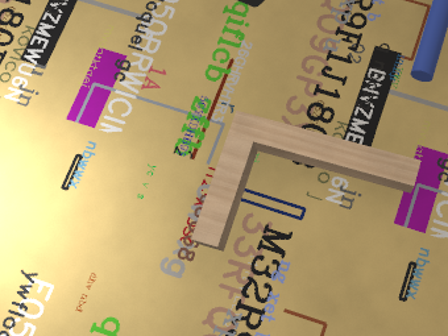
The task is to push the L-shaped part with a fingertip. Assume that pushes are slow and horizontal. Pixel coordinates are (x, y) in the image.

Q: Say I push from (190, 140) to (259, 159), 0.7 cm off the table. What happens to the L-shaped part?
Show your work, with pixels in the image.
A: In the image, it goes mostly right.
The center of mass is at (288, 166).
The push's line passes through the center of mass.
Pushing right, through the center of mass, slides it with almost no turn.
Answer: It slides along with almost no turn.
